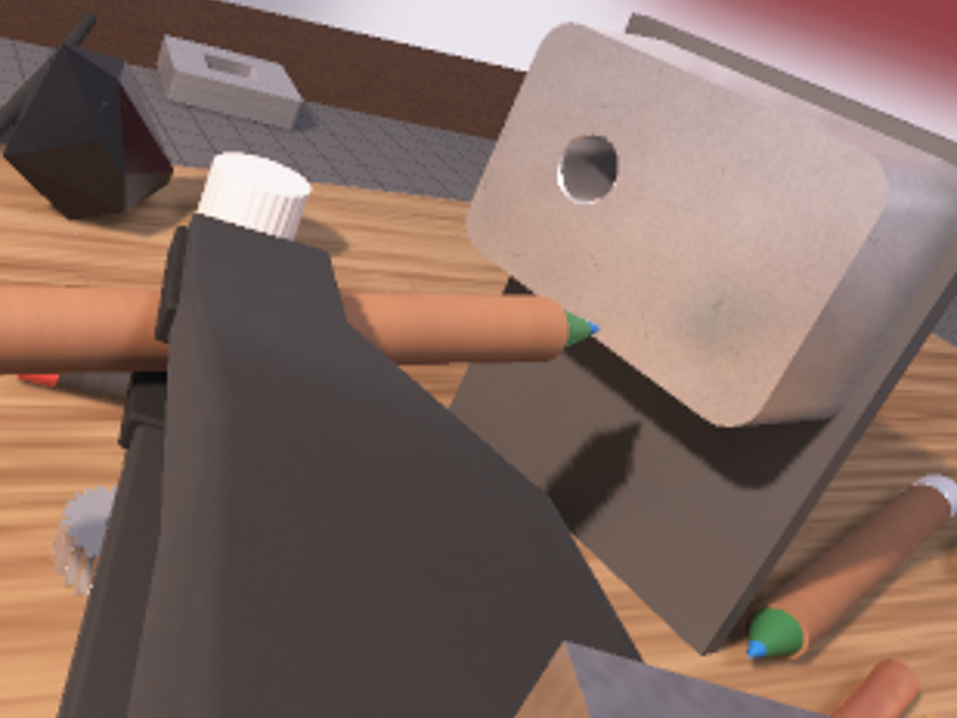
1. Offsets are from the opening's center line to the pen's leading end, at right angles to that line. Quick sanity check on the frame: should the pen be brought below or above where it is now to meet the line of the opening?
Above
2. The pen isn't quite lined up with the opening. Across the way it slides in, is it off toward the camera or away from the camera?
toward
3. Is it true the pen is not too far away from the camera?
Yes
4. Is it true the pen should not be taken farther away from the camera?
No
